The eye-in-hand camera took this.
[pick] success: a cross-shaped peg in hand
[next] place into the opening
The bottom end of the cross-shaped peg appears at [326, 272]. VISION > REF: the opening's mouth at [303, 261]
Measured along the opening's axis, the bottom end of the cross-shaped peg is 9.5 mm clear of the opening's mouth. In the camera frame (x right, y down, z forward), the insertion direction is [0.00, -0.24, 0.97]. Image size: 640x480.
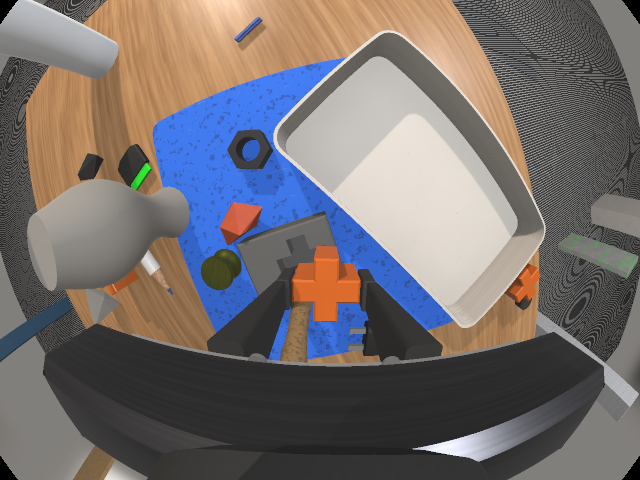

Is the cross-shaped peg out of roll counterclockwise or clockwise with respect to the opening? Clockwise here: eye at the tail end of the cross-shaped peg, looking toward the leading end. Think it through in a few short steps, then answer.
Across its leading end, its midline runs from [301, 271] to [351, 272]
Matched to the opening, that would run from [302, 279] to [350, 264]
So it's rolled about 19° clockwise
=> Clockwise
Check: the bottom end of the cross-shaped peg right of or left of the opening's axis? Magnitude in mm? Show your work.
Leading end at [326, 272], opening at [303, 261]
Gap along the axis ≈ 9.5 mm
Pushed straight in, it lands at [326, 267]
Its miss has a component of 22.8 px right
Scale that way ≈ 1.25 px/mm
Offset = 22.8 / 1.25 = 18.2 mm
=> Right, 18.2 mm
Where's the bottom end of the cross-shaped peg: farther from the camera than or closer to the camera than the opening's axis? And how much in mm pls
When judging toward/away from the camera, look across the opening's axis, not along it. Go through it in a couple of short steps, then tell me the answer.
Leading end at [326, 272], opening at [303, 261]
Gap along the axis ≈ 9.5 mm
Pushed straight in, it lands at [326, 267]
Its miss has a component of 5.2 px farther from the camera
Scale that way ≈ 1.18 px/mm
Offset = 5.2 / 1.18 = 4.4 mm
=> Farther, 4.4 mm
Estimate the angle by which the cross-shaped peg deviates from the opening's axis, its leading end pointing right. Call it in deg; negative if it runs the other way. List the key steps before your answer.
Leading end at [326, 272]
30 mm back along its center line: [326, 285]
If it were straight, that would be at [327, 289]
The difference has a component of 1.6 px left
At about 1.55 px/mm, that's 1.6 / 1.55 = 1.0 mm
Its tail end leans asin(1.0 / 30) = 2° that way, so its leading end points right
=> 2
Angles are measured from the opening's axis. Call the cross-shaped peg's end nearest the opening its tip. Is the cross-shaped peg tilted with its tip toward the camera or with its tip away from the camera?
It's tilted 5° with its tip away from the camera.
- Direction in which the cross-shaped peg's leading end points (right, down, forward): [0.03, -0.15, 0.99]
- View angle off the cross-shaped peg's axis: 17°
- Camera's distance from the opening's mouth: 19.1 cm
